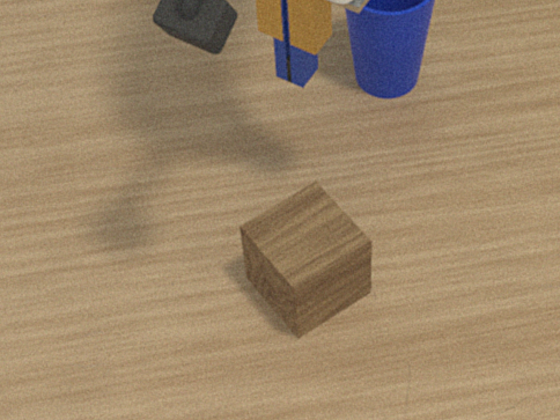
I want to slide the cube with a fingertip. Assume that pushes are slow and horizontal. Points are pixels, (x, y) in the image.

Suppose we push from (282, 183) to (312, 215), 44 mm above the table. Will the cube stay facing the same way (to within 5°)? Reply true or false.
false
